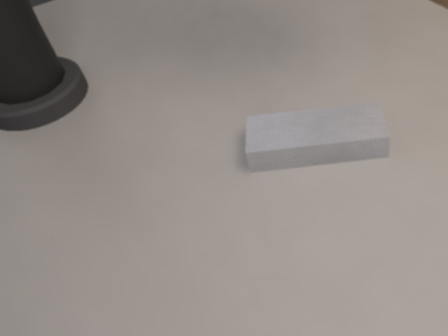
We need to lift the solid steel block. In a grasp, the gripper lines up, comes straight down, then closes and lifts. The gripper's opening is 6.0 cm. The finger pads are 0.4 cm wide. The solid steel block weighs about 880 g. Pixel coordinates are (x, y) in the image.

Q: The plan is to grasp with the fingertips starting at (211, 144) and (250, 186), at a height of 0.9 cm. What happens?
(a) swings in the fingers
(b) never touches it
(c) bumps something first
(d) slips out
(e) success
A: b
